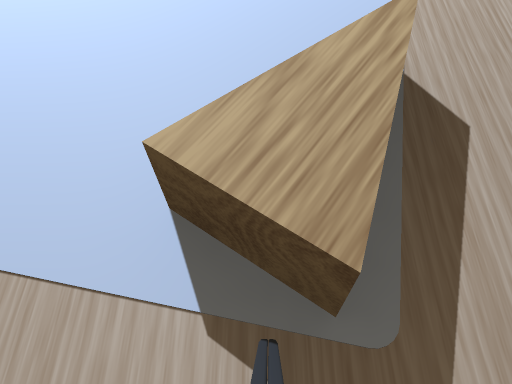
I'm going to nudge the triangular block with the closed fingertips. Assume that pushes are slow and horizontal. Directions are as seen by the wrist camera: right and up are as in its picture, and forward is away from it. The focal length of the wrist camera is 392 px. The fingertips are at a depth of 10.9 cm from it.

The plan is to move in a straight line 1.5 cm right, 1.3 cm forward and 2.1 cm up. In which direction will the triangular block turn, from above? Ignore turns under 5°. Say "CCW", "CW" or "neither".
CCW
